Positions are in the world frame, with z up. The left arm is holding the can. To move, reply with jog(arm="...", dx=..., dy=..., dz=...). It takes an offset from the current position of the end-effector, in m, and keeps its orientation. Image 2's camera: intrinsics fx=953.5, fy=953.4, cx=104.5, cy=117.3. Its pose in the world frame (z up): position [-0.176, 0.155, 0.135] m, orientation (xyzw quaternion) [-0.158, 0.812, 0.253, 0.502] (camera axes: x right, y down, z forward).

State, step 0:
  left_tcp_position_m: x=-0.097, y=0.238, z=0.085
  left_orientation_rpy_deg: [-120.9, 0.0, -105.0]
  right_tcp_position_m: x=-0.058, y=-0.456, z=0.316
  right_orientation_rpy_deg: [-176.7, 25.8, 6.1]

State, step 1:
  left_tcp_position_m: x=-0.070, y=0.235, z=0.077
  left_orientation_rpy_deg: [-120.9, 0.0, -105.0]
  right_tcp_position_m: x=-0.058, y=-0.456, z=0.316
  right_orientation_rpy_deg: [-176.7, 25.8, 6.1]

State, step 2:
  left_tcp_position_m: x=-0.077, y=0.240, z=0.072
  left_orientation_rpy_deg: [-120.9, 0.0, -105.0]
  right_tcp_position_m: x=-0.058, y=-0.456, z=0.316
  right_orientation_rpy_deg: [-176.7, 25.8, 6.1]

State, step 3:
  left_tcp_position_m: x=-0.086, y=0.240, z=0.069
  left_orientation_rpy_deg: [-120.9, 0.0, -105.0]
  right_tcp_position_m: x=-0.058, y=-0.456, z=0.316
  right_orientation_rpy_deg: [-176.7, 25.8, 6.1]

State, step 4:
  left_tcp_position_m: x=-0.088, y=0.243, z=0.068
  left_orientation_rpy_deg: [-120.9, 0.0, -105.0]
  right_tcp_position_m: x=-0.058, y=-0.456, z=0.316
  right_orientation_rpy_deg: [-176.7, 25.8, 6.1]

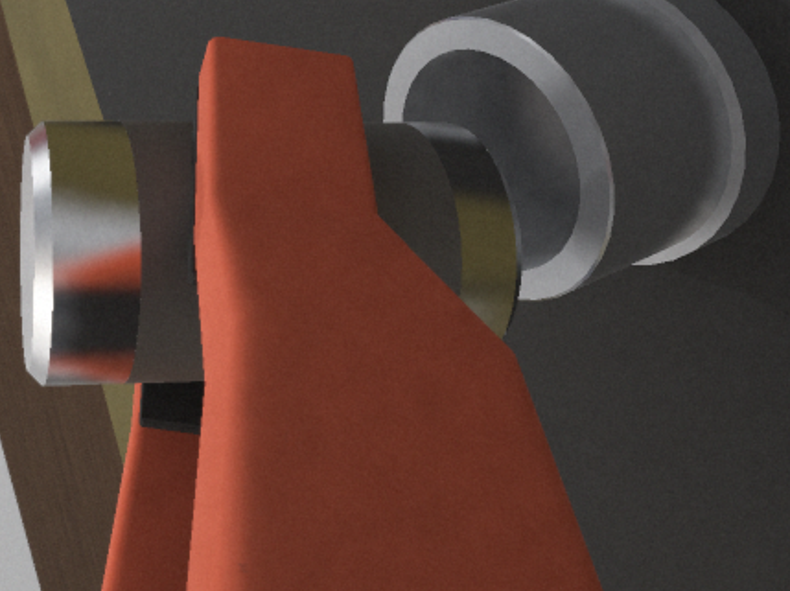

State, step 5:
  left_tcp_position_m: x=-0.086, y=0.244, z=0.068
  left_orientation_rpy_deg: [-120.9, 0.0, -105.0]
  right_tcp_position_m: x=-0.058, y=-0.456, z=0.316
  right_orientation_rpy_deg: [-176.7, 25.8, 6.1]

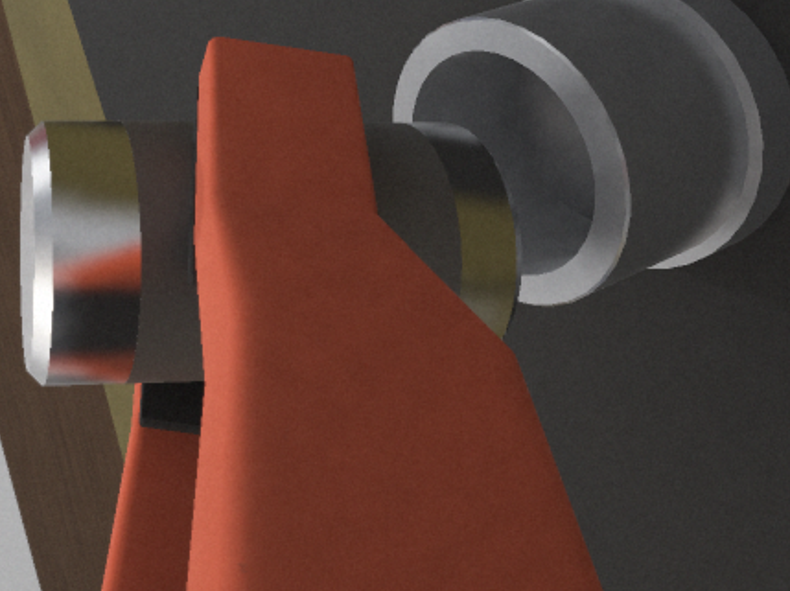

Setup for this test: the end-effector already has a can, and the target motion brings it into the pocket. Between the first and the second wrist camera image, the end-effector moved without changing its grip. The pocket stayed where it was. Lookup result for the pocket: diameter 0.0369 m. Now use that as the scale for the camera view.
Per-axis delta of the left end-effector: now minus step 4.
x=0.002, y=0.001, z=0.000
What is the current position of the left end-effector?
x=-0.086, y=0.244, z=0.068
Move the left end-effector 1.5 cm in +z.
jog(arm="left", dx=0.000, dy=0.000, dz=0.015)
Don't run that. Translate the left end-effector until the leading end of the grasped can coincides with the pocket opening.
jog(arm="left", dx=0.010, dy=-0.002, dz=-0.016)
